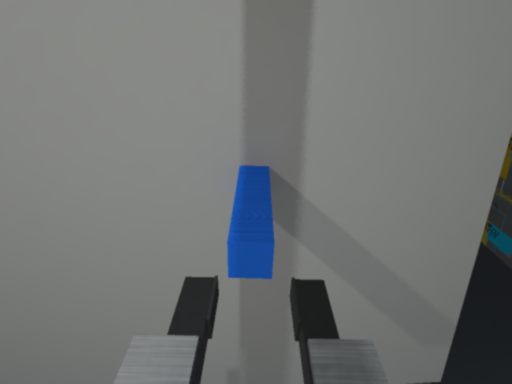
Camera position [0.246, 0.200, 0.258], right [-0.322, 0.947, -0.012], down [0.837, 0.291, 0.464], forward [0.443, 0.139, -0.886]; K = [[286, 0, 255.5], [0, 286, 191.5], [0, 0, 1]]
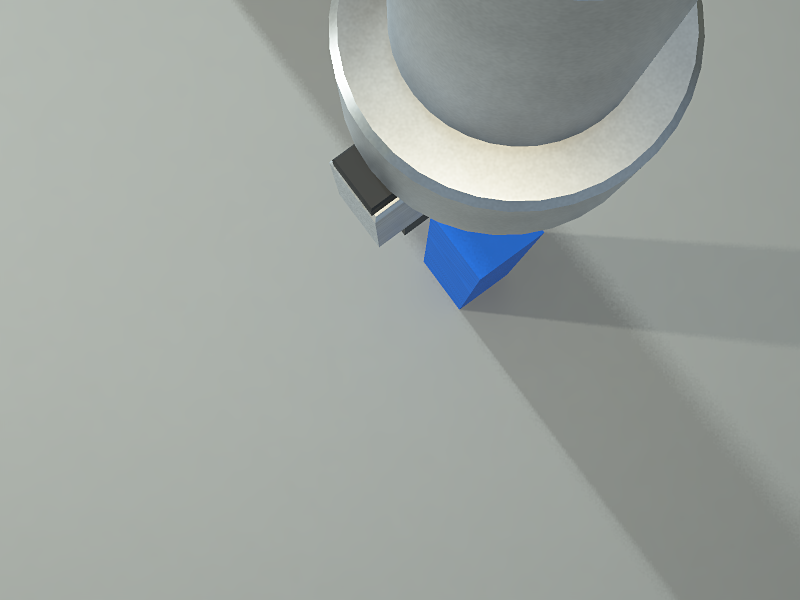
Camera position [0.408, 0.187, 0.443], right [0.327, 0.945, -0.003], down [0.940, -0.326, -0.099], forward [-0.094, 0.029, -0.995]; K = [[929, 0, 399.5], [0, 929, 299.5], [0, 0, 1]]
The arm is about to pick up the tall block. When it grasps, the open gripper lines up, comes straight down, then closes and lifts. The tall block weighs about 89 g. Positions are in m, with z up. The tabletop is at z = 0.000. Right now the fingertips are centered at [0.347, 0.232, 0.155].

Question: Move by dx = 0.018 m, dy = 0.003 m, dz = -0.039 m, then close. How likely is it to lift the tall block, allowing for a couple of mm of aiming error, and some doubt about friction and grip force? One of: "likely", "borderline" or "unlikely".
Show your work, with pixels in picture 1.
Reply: Open fingertips: [223, 259] and [278, 260]
Their height above the table: 0.116 m
Way in: clear.
The fingers overlap it by 0.004 m from their tips.
Width at the pads: 0.027 m
Once gripped, the pads press on it head-on.
Weight: about 89 g
Center of mass: [252, 210], 0.003 m horizontally from the middle of where it's gripped
The pads can hold that.
Answer: likely

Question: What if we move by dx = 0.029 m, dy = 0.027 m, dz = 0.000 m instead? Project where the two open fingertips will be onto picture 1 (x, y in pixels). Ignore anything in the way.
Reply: [252, 334] and [316, 335]

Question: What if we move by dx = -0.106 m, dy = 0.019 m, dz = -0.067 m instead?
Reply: [319, 64] and [384, 65]

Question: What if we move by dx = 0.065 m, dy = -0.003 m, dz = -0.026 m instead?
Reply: [193, 322] and [245, 323]

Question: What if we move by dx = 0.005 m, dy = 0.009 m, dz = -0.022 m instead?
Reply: [235, 266] and [297, 267]

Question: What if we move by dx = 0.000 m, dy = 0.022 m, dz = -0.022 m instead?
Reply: [260, 264] and [322, 266]

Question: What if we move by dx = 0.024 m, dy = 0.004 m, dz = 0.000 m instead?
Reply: [213, 318] and [279, 320]

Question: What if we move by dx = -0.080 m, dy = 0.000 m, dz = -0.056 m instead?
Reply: [271, 103] and [336, 104]

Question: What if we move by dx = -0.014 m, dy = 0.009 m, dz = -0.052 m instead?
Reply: [248, 211] and [303, 212]
